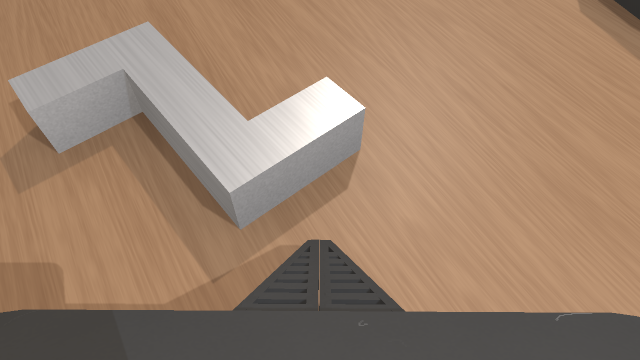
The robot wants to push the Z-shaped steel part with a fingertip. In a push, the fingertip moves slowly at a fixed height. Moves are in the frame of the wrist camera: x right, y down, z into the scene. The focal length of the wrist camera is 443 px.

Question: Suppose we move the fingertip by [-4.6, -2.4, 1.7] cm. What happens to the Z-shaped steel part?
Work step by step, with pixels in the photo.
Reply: The push goes from [319, 251] to [206, 186].
In the photo, it goes mostly left.
The center of mass is at [189, 115].
The push's line passes below the center of mass.
Pushing left, below the center of mass, turns it clockwise.
Answer: It slides, and turns clockwise by about 10° (seen from above).

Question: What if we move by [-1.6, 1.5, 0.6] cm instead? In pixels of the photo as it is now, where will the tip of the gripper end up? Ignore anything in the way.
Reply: [278, 288]

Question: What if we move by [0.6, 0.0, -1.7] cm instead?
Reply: [337, 259]

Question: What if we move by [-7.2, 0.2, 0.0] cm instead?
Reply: [124, 256]

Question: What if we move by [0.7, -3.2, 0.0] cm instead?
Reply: [338, 164]
